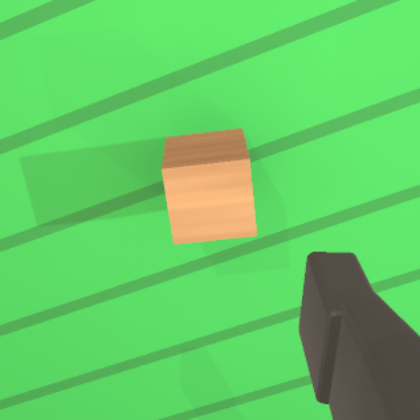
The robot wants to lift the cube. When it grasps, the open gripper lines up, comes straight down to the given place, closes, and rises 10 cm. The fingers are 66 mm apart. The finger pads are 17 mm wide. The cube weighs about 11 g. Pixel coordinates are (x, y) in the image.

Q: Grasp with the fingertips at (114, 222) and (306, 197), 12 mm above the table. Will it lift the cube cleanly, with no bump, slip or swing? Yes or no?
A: Yes
